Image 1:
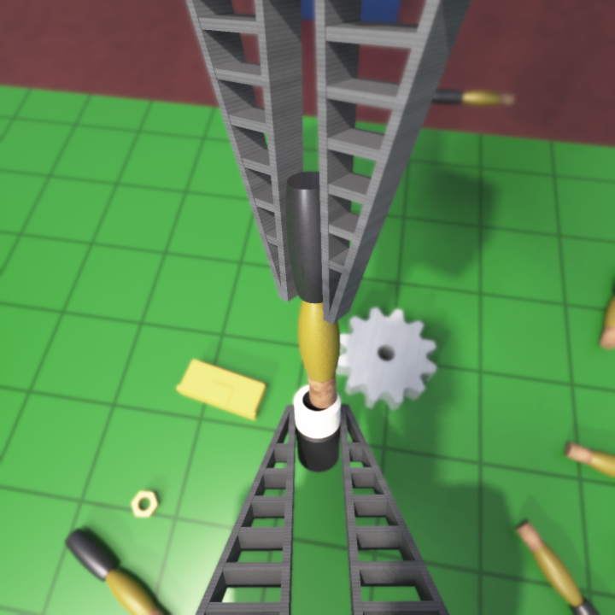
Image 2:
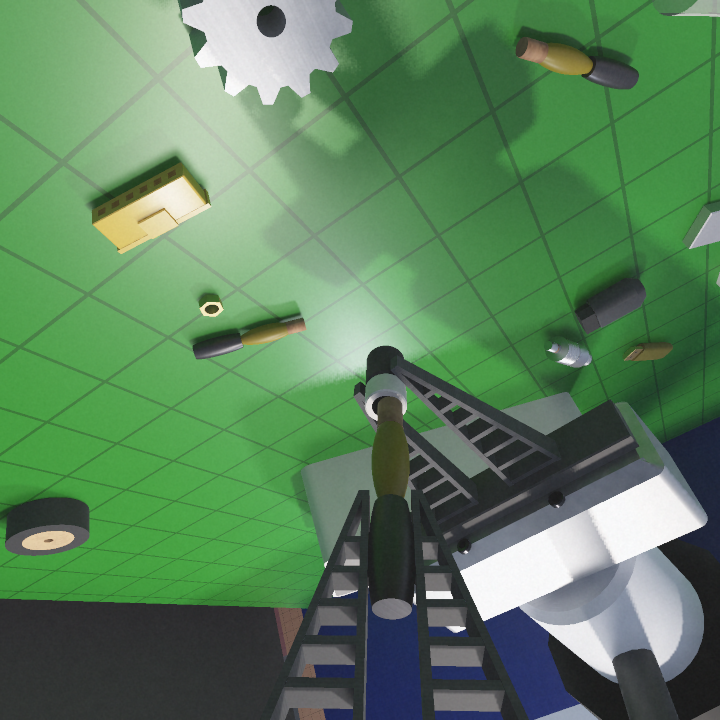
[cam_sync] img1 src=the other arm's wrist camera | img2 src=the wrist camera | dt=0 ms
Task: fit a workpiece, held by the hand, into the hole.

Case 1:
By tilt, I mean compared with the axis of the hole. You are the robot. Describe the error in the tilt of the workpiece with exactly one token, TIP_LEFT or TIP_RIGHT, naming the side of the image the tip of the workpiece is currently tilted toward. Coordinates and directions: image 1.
TIP_RIGHT

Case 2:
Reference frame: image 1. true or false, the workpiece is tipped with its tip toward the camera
false

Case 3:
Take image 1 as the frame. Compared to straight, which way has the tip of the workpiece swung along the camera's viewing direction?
Away from the camera

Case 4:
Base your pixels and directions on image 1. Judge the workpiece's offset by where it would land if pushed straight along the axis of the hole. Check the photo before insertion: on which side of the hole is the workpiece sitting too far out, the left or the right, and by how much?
The right, 1.5 mm

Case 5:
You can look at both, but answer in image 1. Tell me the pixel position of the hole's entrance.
(317, 399)

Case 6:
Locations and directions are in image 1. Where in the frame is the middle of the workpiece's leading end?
(323, 398)

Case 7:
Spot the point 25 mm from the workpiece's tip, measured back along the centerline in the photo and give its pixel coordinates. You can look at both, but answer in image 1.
(318, 322)

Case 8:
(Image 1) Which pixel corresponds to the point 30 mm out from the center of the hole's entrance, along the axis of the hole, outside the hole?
(315, 303)

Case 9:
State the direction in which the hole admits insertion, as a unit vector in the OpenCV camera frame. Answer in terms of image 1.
[0.03, 0.80, 0.60]

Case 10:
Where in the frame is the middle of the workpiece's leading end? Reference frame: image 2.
(390, 405)

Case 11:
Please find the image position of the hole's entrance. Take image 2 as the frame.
(385, 406)

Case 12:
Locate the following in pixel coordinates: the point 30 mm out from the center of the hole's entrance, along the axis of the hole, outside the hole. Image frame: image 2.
(386, 489)

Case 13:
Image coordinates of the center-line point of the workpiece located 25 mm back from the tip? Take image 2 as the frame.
(390, 476)

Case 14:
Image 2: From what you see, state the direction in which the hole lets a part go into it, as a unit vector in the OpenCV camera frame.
[0.03, -0.56, 0.83]

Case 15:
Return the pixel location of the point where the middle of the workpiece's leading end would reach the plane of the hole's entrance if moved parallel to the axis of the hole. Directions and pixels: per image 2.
(389, 404)

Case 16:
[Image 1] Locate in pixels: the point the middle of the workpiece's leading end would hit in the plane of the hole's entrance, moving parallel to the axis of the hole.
(323, 399)

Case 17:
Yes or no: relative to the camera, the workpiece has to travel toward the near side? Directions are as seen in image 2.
No

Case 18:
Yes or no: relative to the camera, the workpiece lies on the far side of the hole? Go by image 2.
No
